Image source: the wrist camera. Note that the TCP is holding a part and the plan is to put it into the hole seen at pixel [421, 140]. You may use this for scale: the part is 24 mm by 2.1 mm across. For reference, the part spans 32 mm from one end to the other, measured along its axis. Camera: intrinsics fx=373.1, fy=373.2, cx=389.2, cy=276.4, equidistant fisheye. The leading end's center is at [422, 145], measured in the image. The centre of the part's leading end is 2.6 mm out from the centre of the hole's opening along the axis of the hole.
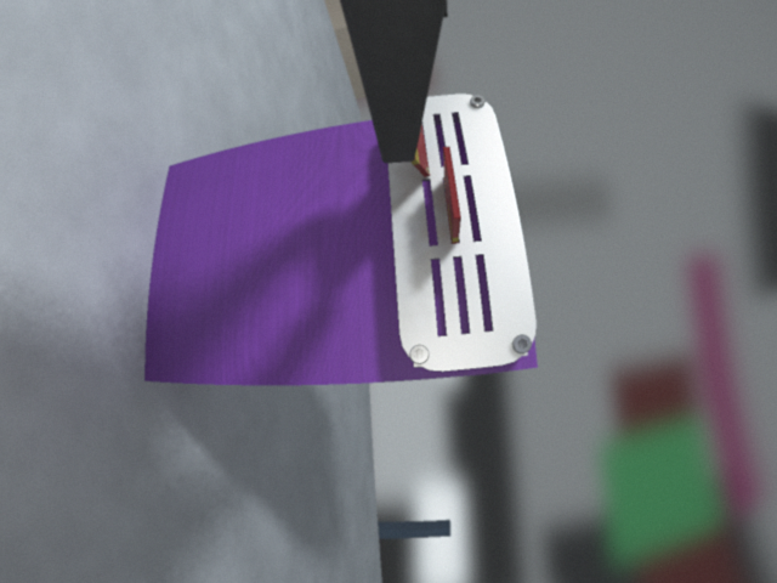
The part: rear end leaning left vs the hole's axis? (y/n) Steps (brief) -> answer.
Leading end at [422, 145]
10 mm back along its center line: [414, 134]
If it were straight, that would be at [421, 128]
The difference has a component of 7.1 px left
At about 3.02 px/mm, that's 7.1 / 3.02 = 2.4 mm
Its rear end leans asin(2.4 / 10) = 14° that way, so its leading end points right
Answer: yes
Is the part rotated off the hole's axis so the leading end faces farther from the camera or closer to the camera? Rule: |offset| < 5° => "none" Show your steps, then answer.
Leading end at [422, 145]
10 mm back along its center line: [414, 134]
If it were straight, that would be at [421, 128]
The difference has a component of 4.5 px closer to the camera
At about 2.34 px/mm, that's 4.5 / 2.34 = 1.9 mm
Its rear end leans asin(1.9 / 10) = 11° that way, so its leading end points farther from the camera
Answer: farther
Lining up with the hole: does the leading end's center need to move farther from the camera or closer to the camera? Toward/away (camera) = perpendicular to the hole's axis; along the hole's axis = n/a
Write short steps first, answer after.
Leading end at [422, 145], hole at [421, 140]
Gap along the axis ≈ 2.6 mm
Pushed straight in, it lands at [423, 149]
Its miss has a component of 9.2 px closer to the camera
Scale that way ≈ 2.2 px/mm
Offset = 9.2 / 2.2 = 4.2 mm
Answer: farther
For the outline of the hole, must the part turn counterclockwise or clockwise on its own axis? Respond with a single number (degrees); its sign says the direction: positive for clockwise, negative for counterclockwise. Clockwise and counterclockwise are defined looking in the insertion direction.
0
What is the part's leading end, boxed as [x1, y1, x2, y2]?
[415, 116, 430, 177]
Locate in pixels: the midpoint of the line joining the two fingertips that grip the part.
[394, 116]
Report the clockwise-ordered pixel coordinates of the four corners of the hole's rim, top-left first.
[414, 115], [421, 115], [429, 168], [420, 169]
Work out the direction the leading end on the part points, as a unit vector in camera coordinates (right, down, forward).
[0.36, 0.05, 0.93]
